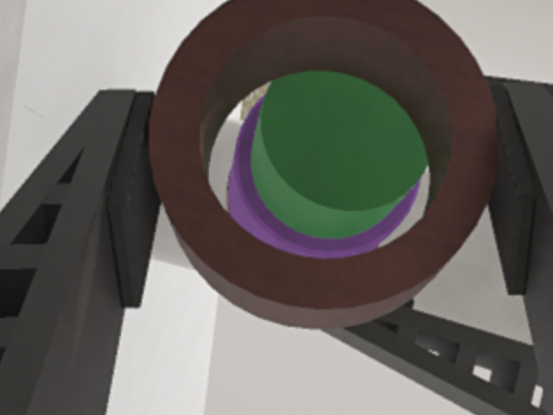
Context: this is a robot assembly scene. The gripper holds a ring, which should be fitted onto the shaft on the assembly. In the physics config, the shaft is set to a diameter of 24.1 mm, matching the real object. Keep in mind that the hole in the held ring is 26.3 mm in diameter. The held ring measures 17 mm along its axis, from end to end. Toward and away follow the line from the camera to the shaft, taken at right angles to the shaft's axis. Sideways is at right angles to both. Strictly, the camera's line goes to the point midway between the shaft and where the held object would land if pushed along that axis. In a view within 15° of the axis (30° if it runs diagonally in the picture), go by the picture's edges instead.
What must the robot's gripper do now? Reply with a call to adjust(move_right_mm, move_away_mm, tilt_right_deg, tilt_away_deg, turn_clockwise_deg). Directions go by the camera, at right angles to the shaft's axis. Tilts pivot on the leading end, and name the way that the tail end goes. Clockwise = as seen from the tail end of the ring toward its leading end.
adjust(0.3, 11.7, 5, 1, 0)
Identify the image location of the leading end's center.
(320, 174)
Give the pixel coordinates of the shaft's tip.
(350, 122)
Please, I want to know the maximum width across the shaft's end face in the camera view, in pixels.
178 px
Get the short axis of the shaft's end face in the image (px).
169 px
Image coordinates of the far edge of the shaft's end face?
(389, 50)
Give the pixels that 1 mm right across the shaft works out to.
7.4
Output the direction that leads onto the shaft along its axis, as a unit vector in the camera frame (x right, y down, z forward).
[-0.20, 0.30, 0.93]
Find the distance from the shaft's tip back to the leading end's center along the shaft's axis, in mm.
13.0 mm
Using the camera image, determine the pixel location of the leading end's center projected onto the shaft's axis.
(366, 94)
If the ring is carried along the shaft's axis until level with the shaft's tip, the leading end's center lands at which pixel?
(308, 197)
